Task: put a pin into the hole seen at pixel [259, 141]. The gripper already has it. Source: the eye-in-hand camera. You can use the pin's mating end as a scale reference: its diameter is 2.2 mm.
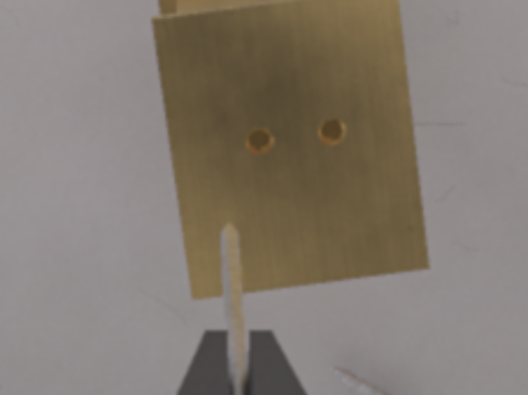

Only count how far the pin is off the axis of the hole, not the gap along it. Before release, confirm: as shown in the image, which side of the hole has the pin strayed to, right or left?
Left
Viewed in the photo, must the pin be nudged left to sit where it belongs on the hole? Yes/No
No
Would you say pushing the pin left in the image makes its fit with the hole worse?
Yes
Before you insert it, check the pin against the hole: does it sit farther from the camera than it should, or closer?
Farther
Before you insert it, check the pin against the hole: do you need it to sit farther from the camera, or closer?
Closer
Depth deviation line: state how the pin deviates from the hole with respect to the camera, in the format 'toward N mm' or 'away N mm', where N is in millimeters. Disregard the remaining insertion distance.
away 1.3 mm
